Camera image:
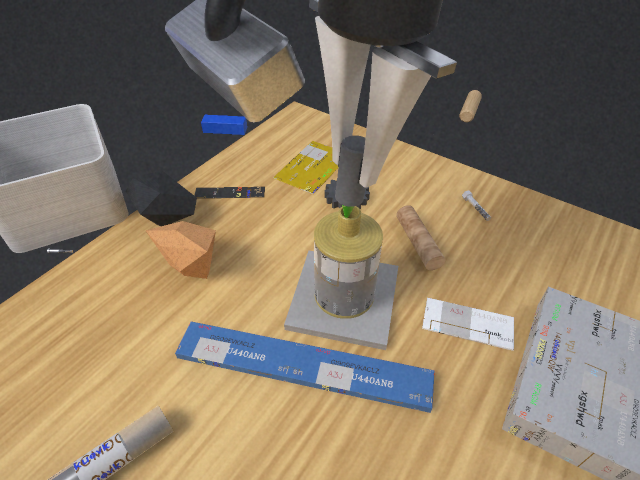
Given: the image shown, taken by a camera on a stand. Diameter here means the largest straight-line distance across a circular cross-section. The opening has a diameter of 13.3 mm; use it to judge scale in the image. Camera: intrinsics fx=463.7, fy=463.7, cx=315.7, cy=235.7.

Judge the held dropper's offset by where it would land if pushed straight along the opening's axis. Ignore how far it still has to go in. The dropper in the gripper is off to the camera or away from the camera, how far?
To the camera, 9 mm.

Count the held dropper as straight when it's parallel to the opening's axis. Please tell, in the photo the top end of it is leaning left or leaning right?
right

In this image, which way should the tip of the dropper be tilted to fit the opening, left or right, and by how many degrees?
Right, 4 degrees

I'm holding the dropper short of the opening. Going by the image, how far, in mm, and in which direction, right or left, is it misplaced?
2 mm, left

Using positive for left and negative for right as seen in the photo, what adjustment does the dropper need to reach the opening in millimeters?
-2 mm

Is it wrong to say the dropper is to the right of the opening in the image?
Yes

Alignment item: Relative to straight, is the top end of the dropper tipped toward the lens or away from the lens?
The top end is tipped 2° away from the lens.

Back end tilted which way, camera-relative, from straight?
Away from the camera.
